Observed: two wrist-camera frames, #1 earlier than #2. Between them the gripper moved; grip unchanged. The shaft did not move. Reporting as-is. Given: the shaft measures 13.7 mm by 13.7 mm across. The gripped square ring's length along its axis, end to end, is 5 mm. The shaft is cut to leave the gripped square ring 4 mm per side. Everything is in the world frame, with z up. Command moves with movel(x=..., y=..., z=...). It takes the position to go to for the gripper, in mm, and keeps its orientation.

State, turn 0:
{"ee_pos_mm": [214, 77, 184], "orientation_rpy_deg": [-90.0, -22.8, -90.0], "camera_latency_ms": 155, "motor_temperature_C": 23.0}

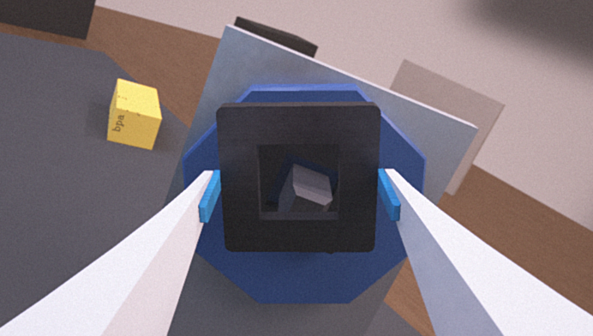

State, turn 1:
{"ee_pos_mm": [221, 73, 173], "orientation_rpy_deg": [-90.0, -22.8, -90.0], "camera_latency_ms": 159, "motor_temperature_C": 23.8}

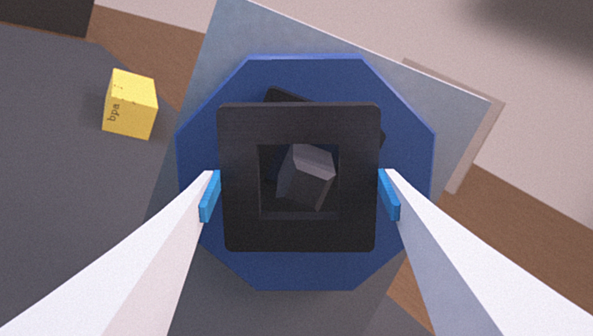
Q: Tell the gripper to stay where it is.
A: movel(x=221, y=73, z=173)

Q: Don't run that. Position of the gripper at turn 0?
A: [214, 77, 184]

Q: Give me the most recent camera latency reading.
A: 159 ms
